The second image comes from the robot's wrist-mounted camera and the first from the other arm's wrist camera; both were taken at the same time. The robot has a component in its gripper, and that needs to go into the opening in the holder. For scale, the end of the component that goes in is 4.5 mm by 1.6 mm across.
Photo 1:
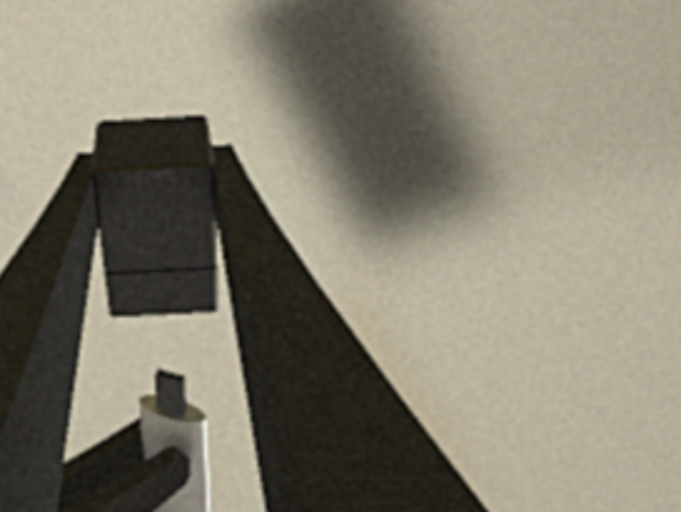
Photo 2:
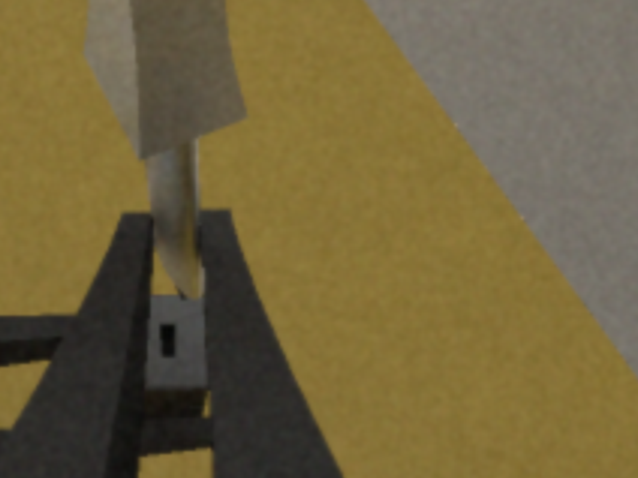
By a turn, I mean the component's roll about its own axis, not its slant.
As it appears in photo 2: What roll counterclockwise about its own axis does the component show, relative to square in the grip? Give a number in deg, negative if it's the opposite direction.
23.3
